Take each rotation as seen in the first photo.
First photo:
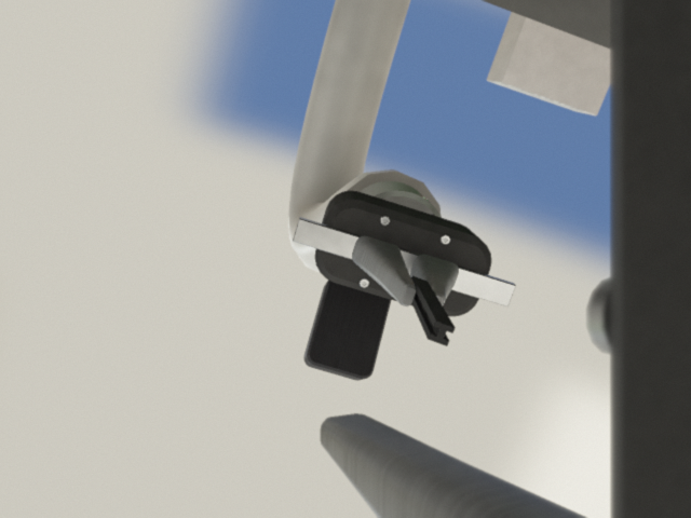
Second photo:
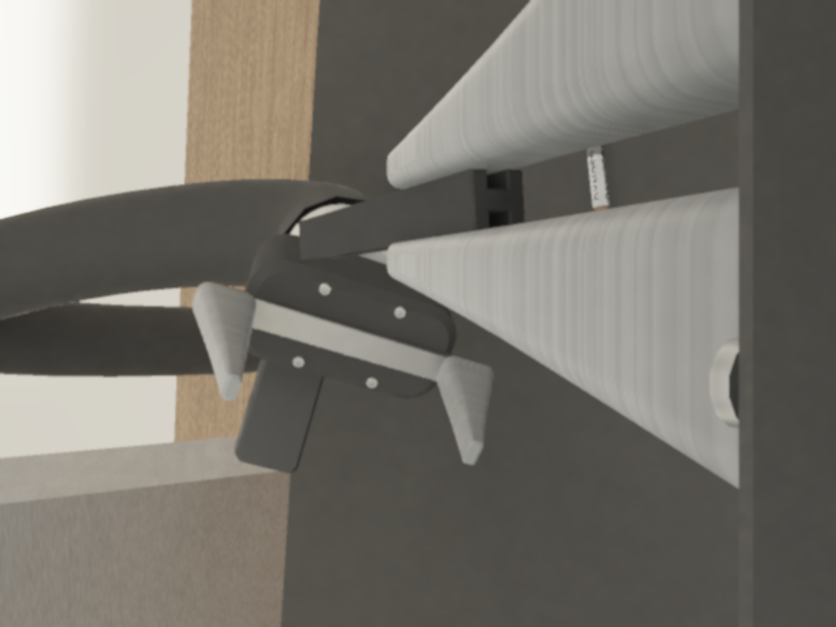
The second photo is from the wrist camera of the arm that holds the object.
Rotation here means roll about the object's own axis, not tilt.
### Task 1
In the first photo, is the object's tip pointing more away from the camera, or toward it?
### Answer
toward
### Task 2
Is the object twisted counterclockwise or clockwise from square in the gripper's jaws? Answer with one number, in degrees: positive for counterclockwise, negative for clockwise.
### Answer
-4
